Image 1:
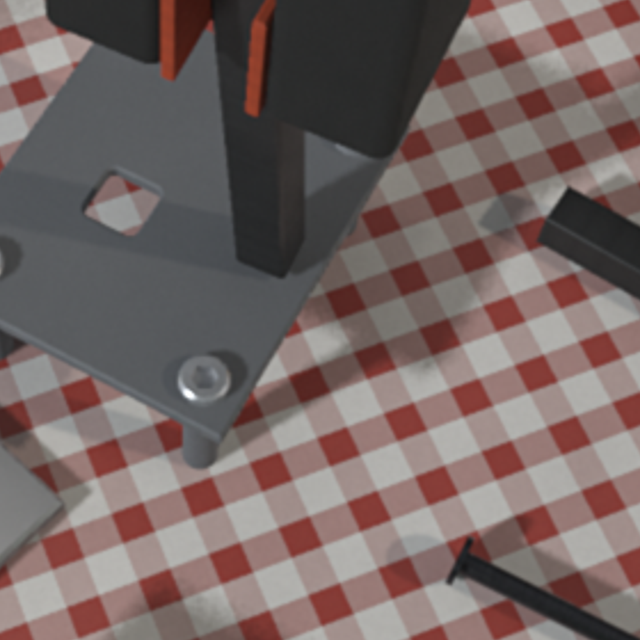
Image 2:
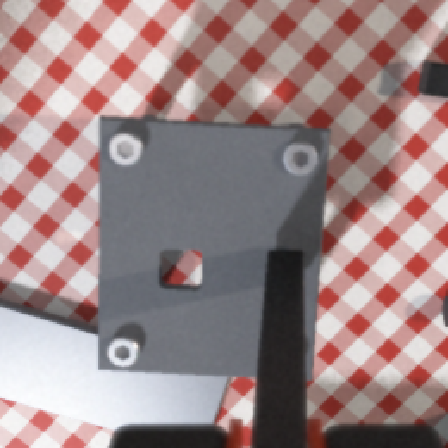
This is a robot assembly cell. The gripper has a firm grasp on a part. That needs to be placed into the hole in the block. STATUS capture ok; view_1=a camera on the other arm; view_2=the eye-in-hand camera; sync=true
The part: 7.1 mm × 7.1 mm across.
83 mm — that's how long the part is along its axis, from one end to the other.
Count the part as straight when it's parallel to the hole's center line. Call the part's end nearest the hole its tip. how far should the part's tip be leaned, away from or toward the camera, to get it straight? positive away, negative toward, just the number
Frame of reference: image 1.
-5°
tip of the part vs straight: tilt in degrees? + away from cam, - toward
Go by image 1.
+5°
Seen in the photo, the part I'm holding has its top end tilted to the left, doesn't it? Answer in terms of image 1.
Yes
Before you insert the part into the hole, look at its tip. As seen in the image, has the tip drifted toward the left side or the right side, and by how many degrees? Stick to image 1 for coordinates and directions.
The right side, 4 degrees
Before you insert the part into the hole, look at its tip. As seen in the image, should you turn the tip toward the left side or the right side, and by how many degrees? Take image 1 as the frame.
The left side, 4 degrees
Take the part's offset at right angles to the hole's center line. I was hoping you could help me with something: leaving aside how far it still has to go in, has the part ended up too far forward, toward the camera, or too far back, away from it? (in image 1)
forward
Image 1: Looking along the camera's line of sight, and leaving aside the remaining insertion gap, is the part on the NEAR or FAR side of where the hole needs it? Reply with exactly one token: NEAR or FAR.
NEAR
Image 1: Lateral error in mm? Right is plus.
20 mm
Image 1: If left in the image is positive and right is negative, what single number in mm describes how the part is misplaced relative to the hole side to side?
-20 mm
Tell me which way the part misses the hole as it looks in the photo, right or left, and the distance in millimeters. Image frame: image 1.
Right, 20 millimeters
